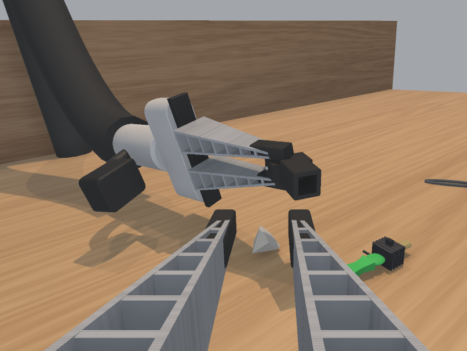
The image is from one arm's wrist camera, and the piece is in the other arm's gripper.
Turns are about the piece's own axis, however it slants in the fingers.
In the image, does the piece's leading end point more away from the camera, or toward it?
Toward

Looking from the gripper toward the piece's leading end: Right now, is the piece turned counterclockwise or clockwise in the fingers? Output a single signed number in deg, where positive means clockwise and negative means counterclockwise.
-10

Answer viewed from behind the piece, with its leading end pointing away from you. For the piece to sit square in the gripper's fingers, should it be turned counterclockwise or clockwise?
Clockwise

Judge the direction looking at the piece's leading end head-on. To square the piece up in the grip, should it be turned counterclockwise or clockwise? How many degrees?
Counterclockwise, 10°
